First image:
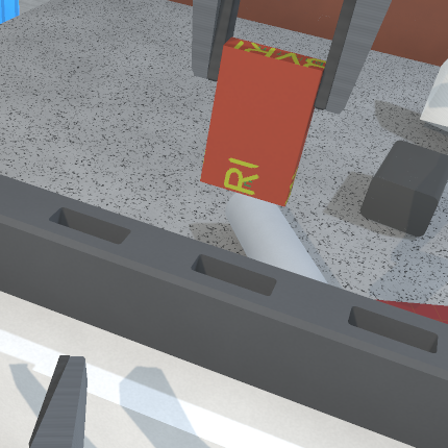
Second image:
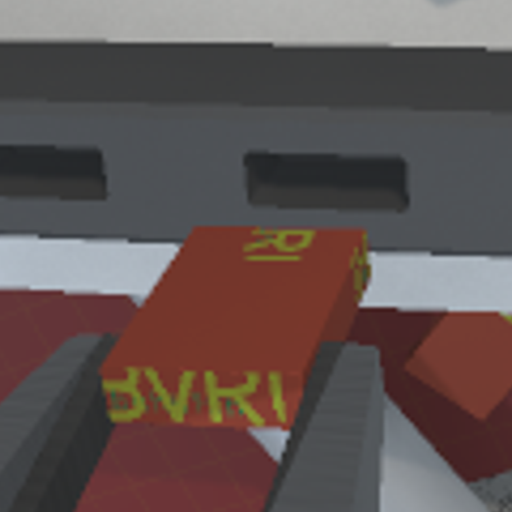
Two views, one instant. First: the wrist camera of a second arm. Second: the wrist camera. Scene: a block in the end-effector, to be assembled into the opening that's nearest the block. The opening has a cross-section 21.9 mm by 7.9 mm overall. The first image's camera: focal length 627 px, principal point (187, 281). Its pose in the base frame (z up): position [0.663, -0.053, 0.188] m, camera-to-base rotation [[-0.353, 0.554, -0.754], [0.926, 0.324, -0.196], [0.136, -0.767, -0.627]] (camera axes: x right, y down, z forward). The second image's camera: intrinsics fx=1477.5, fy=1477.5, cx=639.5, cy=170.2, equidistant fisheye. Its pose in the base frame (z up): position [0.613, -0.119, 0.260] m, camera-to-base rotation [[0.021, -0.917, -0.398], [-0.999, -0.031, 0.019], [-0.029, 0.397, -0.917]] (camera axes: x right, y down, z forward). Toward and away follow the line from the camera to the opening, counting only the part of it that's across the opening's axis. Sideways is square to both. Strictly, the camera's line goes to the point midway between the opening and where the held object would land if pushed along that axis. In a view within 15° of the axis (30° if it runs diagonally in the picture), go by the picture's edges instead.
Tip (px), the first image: (245, 187)
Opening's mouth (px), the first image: (233, 274)
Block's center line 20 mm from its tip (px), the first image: (264, 105)
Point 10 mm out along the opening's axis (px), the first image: (241, 243)
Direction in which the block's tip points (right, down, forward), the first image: [-0.14, 0.77, 0.63]
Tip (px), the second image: (281, 252)
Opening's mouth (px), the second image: (325, 182)
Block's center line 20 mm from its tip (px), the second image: (233, 341)
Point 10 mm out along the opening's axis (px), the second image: (308, 214)
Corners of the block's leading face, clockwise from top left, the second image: (193, 225), (366, 228), (371, 278), (200, 275)
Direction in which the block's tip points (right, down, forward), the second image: [0.03, -0.40, 0.92]
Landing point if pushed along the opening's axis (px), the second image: (334, 156)
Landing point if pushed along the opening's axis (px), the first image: (224, 280)

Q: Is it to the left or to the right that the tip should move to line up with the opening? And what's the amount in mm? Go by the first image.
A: 2.0 mm right

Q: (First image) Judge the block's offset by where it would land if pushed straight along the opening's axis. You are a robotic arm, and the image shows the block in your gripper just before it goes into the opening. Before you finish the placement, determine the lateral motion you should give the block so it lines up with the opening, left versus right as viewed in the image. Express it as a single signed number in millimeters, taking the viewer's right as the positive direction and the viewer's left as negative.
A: +2.0 mm

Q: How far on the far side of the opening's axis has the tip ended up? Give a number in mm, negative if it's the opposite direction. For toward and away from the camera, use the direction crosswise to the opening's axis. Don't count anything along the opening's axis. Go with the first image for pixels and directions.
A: -3.4

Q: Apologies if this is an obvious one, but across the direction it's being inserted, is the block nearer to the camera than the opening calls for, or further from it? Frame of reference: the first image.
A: nearer

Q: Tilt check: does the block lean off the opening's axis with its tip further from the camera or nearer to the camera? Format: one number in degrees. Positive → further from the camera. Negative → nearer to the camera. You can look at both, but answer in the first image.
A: 0.0

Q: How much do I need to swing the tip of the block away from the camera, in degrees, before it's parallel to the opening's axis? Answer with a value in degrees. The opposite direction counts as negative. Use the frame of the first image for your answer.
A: 0.0
